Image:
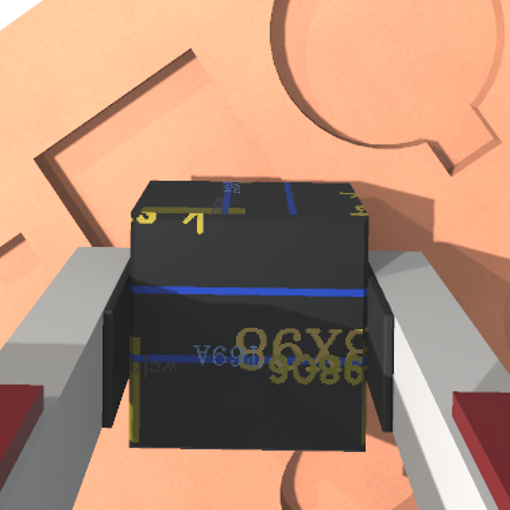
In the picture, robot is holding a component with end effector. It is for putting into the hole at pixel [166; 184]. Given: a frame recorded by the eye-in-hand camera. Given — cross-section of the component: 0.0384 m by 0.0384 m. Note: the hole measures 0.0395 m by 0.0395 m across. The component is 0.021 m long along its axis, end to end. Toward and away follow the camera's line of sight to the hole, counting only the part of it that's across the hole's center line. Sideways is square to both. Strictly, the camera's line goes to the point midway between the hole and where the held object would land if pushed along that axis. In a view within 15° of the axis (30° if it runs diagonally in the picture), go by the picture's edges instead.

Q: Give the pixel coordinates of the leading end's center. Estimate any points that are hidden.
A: x=248, y=278
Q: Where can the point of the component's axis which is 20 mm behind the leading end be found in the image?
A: x=248, y=331
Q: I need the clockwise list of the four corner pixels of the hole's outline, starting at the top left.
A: x=33, y=158, x=190, y=48, x=303, y=211, x=142, y=321
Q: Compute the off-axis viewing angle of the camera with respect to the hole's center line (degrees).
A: 17°
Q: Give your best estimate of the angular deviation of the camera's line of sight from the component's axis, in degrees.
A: 23°
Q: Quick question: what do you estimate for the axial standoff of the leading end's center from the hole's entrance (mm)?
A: 3.4 mm
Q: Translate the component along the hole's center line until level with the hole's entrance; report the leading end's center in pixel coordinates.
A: x=249, y=272
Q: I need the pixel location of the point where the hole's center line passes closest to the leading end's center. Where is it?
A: x=163, y=188
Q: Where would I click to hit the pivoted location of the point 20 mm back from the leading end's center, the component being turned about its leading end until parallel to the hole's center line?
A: x=242, y=327
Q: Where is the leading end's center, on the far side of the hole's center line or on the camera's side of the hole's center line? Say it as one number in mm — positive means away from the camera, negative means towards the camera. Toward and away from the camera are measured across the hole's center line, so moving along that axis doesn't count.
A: 9.9
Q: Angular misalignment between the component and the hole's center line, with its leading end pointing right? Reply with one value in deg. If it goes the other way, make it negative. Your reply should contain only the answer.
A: -3
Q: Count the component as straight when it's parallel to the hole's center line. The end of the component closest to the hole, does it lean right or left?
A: It leans left.
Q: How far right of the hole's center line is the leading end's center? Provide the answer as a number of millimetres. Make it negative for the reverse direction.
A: 21.8
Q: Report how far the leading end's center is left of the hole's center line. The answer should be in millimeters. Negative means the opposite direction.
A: -21.8
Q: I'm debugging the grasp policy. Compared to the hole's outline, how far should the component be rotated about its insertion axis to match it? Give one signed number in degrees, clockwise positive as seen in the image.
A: -36°
